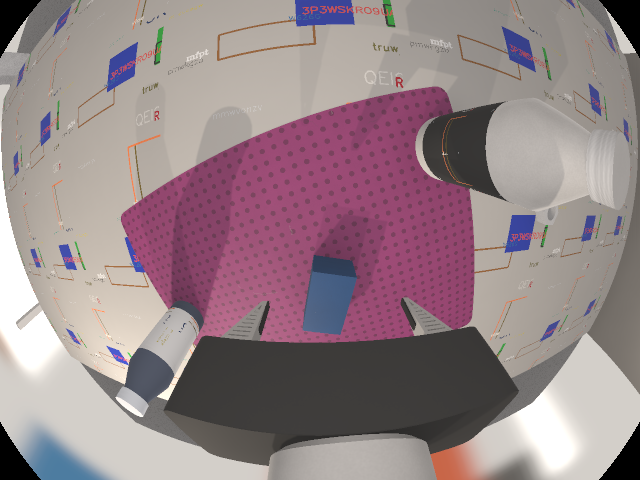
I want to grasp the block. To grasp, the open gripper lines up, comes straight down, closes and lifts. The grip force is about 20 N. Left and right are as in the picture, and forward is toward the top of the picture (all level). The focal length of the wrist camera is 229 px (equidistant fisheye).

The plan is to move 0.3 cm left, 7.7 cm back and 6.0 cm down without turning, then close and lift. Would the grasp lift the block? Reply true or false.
false
